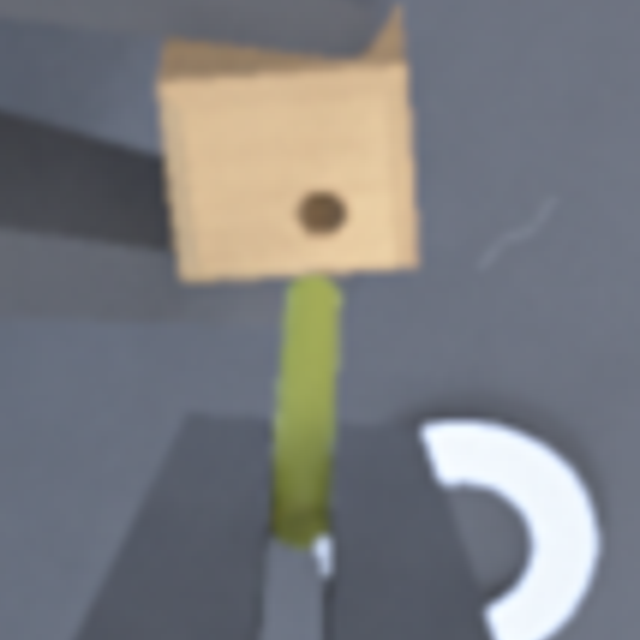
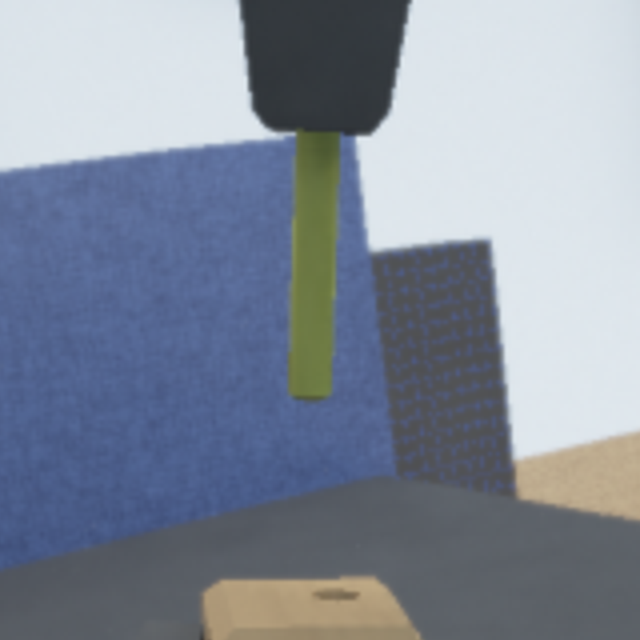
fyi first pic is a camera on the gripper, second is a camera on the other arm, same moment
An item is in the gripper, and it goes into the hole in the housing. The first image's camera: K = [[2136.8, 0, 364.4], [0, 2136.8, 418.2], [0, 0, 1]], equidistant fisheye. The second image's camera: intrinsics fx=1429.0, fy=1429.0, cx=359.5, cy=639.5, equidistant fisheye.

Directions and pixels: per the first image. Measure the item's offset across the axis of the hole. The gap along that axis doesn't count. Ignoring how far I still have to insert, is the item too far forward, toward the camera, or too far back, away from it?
It's too far forward.
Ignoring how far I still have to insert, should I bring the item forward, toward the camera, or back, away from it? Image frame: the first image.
I should bring it back.
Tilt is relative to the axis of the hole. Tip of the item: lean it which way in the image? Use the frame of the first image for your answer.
Left
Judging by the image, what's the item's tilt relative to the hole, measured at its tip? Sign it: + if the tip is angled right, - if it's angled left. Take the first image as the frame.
2°
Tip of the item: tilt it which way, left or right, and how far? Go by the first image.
2° to the left
